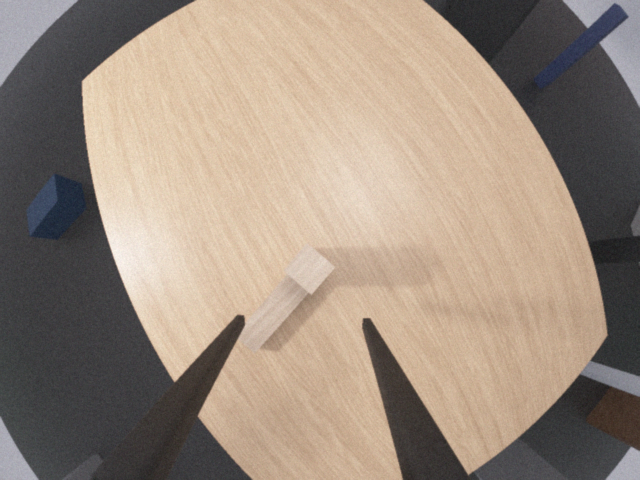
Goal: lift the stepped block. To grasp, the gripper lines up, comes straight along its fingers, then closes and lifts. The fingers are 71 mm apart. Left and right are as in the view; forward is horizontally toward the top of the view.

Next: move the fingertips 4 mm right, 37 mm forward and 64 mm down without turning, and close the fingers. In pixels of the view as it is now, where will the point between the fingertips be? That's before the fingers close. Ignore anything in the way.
[313, 261]

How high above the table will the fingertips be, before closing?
30 mm

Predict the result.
It's held firmly, and lifts cleanly.
